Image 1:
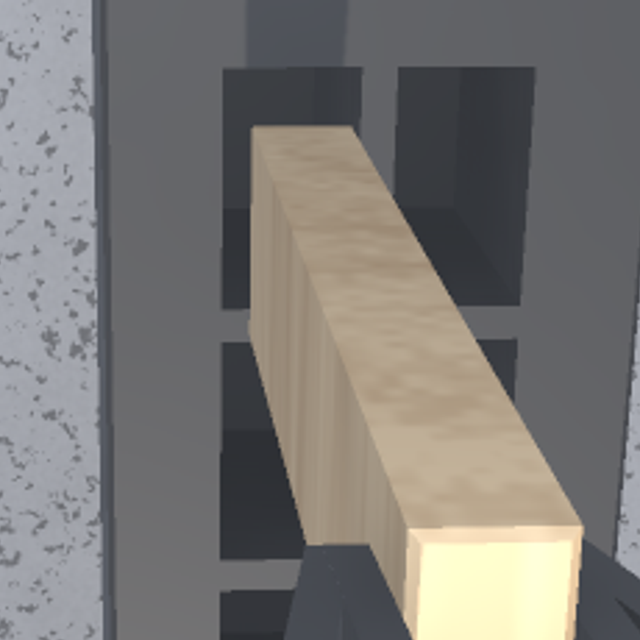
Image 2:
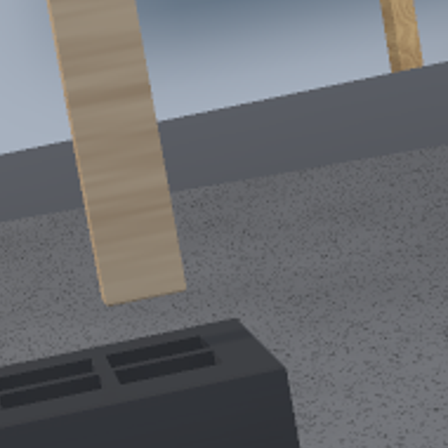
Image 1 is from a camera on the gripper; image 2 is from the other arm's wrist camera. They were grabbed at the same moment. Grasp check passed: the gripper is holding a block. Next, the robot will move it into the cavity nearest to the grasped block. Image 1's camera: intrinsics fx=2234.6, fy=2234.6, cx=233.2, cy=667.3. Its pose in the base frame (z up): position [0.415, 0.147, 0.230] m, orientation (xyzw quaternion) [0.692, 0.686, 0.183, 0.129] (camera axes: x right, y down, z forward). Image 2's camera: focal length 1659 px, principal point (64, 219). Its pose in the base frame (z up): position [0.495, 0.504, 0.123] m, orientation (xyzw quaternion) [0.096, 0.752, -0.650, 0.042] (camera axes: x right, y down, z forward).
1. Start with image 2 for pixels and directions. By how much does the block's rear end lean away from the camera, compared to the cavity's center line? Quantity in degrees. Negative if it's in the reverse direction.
0
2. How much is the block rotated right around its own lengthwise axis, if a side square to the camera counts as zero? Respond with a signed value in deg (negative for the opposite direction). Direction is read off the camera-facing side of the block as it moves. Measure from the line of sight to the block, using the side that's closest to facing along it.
6
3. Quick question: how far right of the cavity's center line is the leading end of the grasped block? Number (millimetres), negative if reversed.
-0.4
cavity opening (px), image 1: (290, 191)
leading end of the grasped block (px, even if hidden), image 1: (298, 231)
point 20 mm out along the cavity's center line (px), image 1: (316, 252)
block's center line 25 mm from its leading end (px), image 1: (333, 318)
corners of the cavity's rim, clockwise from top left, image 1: (223, 67), (362, 67), (354, 308), (221, 309)
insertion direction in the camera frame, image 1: [-0.08, -0.43, 0.90]
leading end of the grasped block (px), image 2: (144, 296)
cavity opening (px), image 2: (156, 351)
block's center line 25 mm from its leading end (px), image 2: (122, 178)
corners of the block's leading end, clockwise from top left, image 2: (105, 300), (178, 285), (184, 291), (109, 306)
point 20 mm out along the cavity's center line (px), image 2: (139, 258)
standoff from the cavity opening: 12.0 mm
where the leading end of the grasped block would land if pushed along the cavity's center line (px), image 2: (154, 351)
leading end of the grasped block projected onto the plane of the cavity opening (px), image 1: (284, 195)
